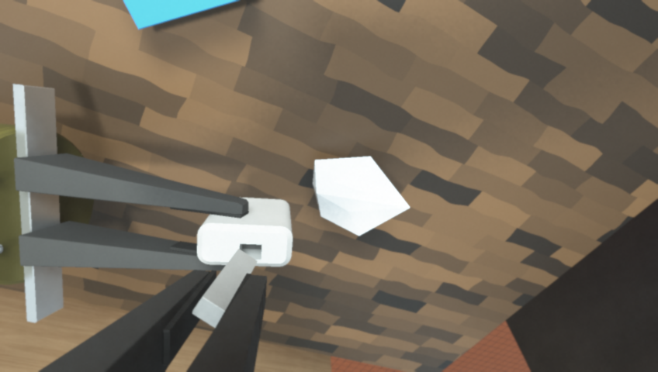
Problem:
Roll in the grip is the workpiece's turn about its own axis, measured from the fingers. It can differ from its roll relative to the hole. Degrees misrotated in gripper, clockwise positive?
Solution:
+30°
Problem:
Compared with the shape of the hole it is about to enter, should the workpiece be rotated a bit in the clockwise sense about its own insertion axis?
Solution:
No
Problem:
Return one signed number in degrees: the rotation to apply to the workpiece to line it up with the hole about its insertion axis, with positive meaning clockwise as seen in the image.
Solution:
-30
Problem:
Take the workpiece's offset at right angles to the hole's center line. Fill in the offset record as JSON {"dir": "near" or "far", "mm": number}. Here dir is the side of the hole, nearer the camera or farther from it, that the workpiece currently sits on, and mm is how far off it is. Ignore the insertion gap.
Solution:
{"dir": "near", "mm": 3.7}
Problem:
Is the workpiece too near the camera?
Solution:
Yes
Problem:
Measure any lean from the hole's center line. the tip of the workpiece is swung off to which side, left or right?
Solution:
right
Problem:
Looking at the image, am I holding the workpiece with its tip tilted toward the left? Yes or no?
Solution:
No
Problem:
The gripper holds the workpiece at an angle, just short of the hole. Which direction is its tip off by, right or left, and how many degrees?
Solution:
Right, 8 degrees
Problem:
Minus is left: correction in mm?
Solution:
1.7 mm
